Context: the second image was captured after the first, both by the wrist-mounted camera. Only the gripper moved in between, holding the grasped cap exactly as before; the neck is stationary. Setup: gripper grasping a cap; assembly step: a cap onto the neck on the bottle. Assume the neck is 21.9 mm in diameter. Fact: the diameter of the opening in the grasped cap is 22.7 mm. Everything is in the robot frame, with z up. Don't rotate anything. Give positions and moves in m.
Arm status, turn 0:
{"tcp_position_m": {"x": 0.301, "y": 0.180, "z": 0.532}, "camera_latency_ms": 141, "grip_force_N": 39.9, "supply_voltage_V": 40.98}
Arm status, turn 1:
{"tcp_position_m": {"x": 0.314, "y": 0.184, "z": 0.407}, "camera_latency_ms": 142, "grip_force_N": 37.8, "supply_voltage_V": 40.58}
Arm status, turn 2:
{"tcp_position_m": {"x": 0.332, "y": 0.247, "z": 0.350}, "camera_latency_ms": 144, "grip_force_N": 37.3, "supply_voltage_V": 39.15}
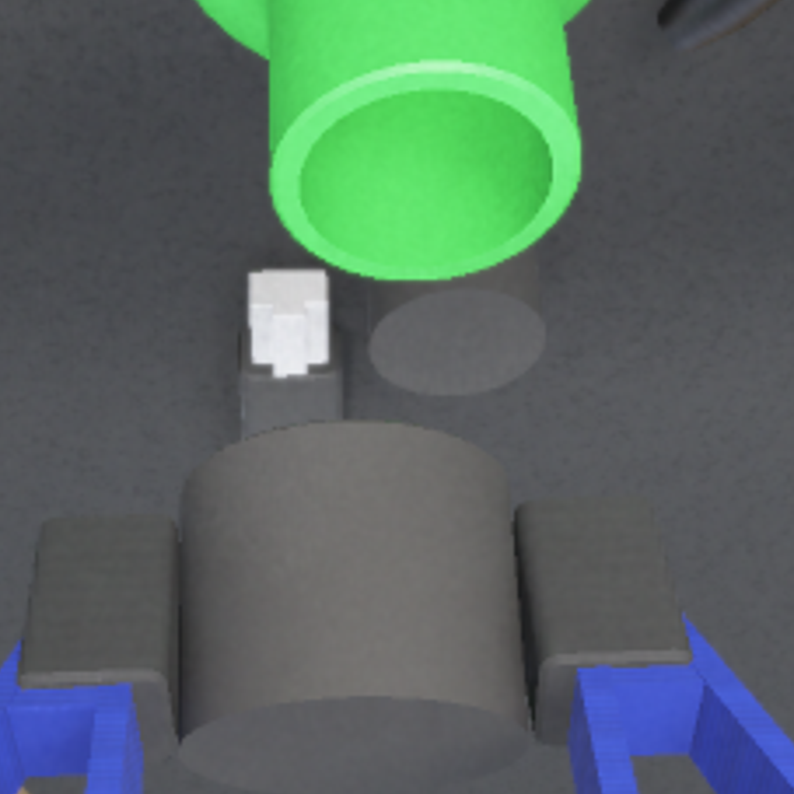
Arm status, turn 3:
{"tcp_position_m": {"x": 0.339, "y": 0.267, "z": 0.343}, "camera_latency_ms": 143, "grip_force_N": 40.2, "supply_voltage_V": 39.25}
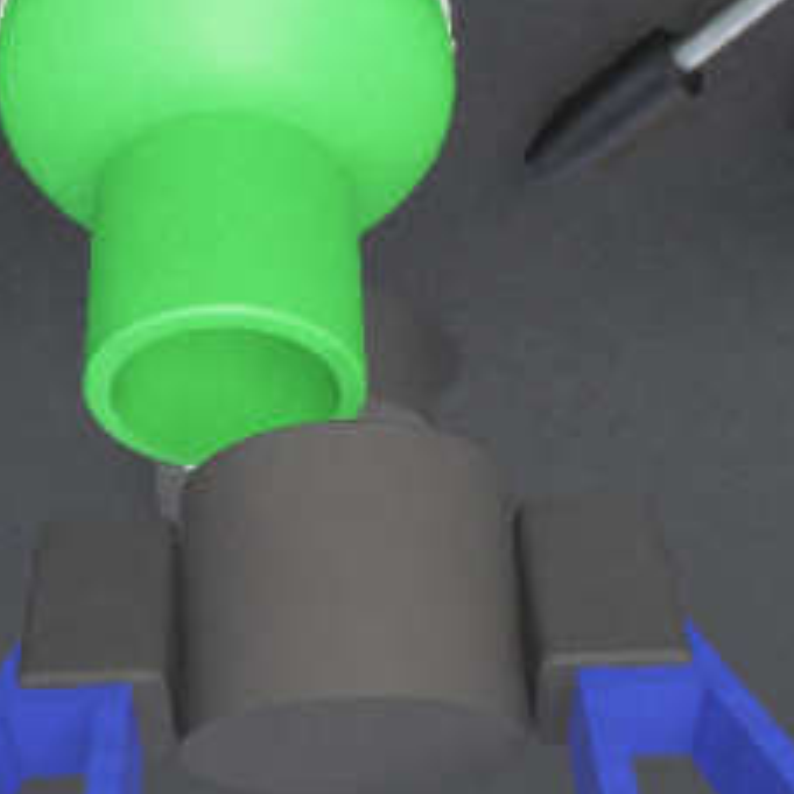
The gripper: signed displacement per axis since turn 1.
{"x": 0.025, "y": 0.083, "z": -0.064}
